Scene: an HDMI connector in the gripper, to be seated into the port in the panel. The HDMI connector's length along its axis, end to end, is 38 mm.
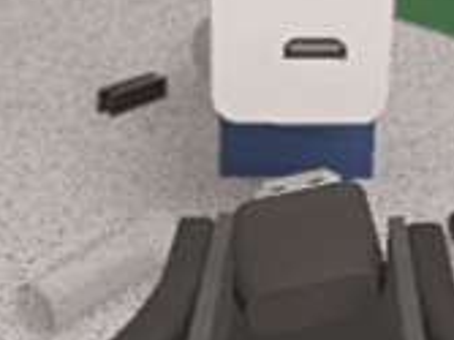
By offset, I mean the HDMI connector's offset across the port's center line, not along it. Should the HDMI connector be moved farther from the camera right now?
No
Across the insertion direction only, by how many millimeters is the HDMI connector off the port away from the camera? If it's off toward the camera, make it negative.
+3.0 mm
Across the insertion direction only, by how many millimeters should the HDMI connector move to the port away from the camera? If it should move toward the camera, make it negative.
-3.0 mm
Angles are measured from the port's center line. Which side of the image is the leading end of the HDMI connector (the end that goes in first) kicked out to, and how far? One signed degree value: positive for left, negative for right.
3°
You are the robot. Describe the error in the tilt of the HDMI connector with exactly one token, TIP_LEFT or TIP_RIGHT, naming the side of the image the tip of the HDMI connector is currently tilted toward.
TIP_LEFT
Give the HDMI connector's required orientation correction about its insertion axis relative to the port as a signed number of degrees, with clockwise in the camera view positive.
13°
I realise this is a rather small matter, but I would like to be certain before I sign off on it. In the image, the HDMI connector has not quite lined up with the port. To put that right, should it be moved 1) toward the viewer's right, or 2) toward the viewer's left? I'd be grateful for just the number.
1
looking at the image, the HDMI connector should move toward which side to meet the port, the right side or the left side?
the right side
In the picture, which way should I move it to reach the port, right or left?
right
